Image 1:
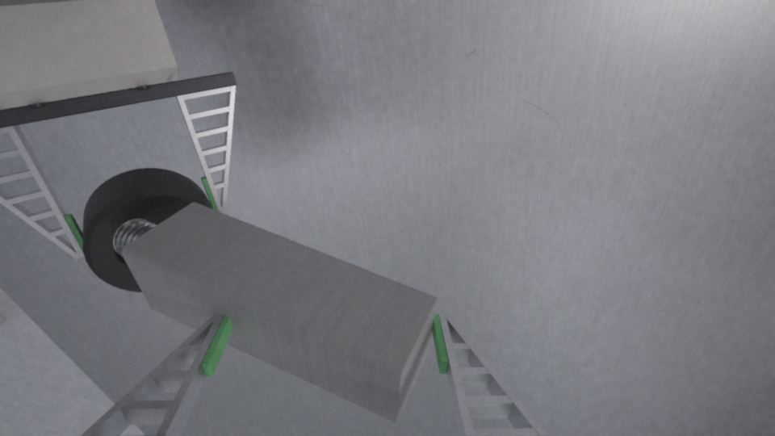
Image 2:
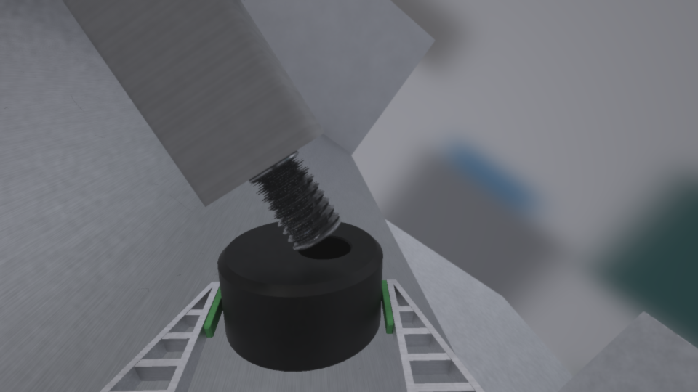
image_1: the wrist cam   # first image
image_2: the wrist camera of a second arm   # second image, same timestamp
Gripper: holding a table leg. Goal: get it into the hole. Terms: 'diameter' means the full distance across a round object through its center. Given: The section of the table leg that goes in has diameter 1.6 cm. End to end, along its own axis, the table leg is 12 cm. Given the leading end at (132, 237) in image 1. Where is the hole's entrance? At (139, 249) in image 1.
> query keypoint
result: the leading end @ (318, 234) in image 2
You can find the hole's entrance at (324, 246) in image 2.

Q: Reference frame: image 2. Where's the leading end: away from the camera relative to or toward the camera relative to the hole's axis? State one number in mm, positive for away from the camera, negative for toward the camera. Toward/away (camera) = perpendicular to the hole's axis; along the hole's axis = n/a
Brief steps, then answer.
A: Image 2: leading end at (318, 234), hole at (324, 246)
Image 1: leading end at (132, 237), hole at (139, 249)
Let g be the gap along the axis, d the offset away from image 2's camera, and s the offset to the right in image 2
s ≈ -1.6 mm
In image 2 it looks 3.4 mm out along the axis: 0.9 g + 0.43 d = 3.4
In image 1 it looks -5.3 mm out along the axis: 0.53 g + 0.82 d + 0.22 s = -5.3
Solving: g = 9.6 mm, d = -12.3 mm
Final answer: -12.3
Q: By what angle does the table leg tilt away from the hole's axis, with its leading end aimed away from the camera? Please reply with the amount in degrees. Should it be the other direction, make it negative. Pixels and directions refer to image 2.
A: -7
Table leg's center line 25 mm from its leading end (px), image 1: (179, 257)
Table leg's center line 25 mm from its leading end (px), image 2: (268, 158)
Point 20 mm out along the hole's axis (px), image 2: (323, 186)
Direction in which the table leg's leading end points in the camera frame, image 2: [0.52, 0.83, 0.20]
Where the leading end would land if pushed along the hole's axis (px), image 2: (319, 265)
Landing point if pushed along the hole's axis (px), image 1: (130, 225)
